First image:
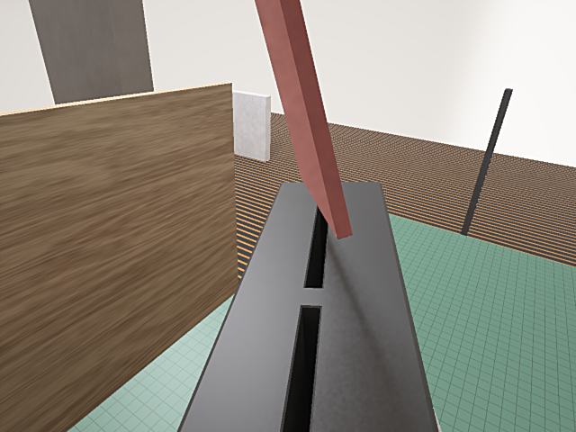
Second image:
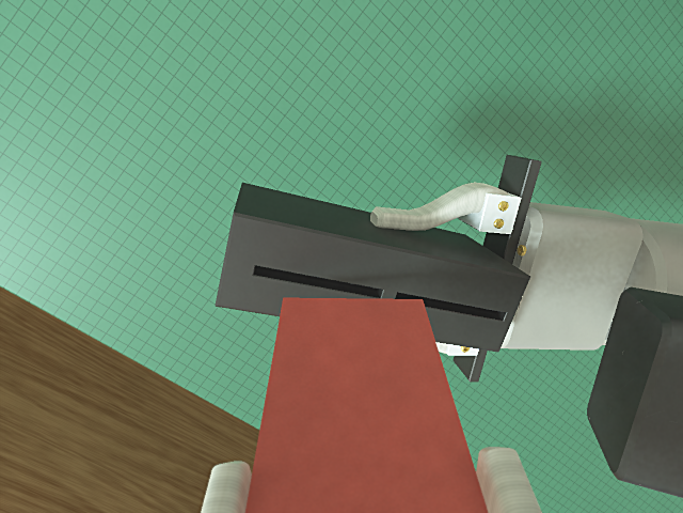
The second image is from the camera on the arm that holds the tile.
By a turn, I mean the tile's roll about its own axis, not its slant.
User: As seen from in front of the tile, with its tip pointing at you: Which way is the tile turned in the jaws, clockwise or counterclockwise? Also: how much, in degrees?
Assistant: 5° counterclockwise

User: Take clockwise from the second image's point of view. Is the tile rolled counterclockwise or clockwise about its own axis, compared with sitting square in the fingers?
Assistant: clockwise

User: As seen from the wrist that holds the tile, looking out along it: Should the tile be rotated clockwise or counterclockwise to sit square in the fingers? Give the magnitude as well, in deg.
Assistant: 5° counterclockwise
